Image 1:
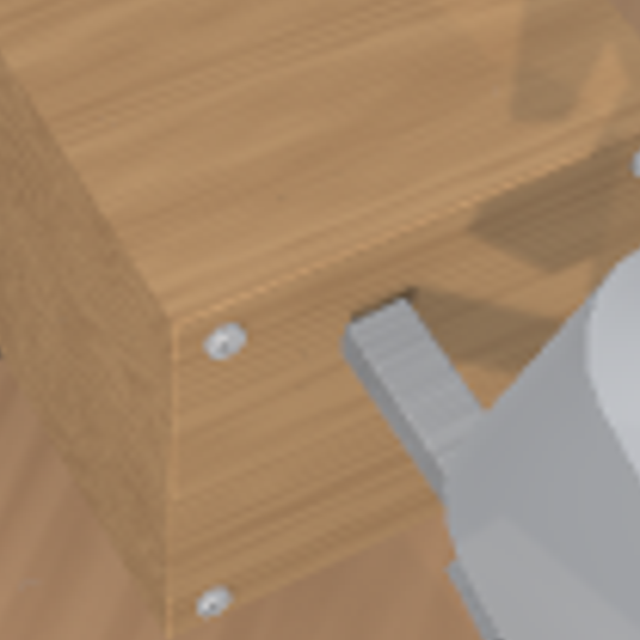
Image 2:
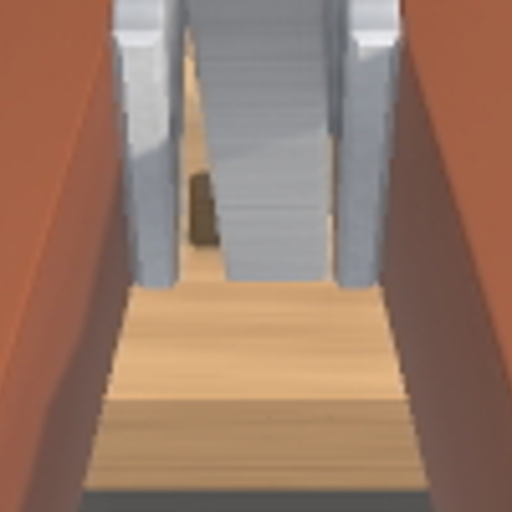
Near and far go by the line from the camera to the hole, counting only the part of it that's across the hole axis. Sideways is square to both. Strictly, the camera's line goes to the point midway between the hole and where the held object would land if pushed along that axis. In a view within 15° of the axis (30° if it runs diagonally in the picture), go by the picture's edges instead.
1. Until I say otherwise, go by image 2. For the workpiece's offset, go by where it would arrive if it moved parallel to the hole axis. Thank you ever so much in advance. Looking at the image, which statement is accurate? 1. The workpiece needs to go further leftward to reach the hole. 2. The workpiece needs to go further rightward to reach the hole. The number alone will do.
1
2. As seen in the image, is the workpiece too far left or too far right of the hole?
Too far right
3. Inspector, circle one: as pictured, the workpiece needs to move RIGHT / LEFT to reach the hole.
Left
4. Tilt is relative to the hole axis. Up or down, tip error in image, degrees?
Down 5°
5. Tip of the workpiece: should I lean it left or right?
Left.
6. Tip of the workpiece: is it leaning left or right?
Right.
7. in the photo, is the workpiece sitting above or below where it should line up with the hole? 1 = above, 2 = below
2
